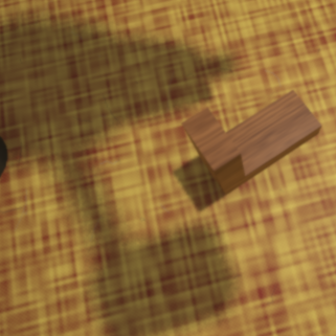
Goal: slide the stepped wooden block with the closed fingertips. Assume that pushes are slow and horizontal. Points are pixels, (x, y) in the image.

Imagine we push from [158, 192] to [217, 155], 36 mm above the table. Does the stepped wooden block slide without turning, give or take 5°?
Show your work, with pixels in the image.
In the image, it goes mostly right.
The center of mass is at [244, 145]. Projected to the push's height, it's at [242, 134].
The push's line passes through the center of mass.
Pushing right, through the center of mass, slides it with almost no turn.
Answer: Yes.
